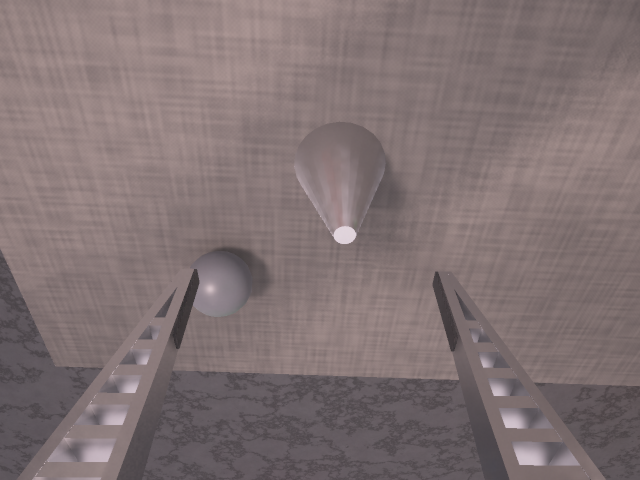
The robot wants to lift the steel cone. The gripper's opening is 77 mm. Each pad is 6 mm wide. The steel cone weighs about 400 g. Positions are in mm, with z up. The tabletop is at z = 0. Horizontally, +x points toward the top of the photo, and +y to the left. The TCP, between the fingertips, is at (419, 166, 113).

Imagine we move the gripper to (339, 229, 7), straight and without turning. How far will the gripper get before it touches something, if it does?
All the way

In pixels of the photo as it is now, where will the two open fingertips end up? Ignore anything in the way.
(152, 257) and (277, 259)
